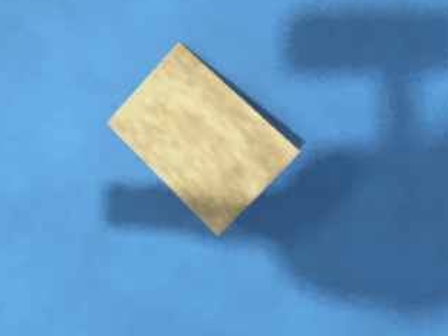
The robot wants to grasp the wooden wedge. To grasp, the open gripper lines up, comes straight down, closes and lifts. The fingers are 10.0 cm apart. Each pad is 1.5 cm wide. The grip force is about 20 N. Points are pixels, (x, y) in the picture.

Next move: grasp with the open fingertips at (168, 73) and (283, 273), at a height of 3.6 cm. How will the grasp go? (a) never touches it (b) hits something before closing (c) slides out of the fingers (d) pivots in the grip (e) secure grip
a
